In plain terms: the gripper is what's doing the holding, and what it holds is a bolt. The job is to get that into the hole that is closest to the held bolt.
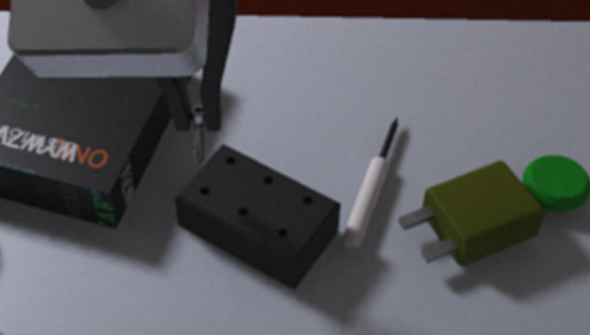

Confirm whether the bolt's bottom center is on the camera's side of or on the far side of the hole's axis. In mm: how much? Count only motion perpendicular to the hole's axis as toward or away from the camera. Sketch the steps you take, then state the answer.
Bottom at (199, 160), hole at (204, 190)
Gap along the axis ≈ 22.3 mm
Pushed straight in, it lands at (201, 187)
Its miss has a component of 3.7 px away from the camera
Scale that way ≈ 1.55 px/mm
Offset = 3.7 / 1.55 = 2.4 mm
Answer: Far side, 2.4 mm
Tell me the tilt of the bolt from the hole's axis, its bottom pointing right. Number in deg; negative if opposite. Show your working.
Bottom at (199, 160)
30 mm back along its center line: (198, 121)
If it were straight, that would be at (196, 120)
The difference has a component of 2.5 px right
At about 2.1 px/mm, that's 2.5 / 2.1 = 1.2 mm
Its top leans asin(1.2 / 30) = 2° that way, so its bottom points left
Answer: -2
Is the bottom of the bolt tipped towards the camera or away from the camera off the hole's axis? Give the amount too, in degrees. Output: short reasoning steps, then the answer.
Bottom at (199, 160)
30 mm back along its center line: (198, 121)
If it were straight, that would be at (196, 120)
The difference has a component of 1.4 px towards the camera
At about 1.58 px/mm, that's 1.4 / 1.58 = 0.9 mm
Its top leans asin(0.9 / 30) = 2° that way, so its bottom points away from the camera
Answer: Away, 2°
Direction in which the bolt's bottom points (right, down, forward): [0.00, 0.64, 0.77]
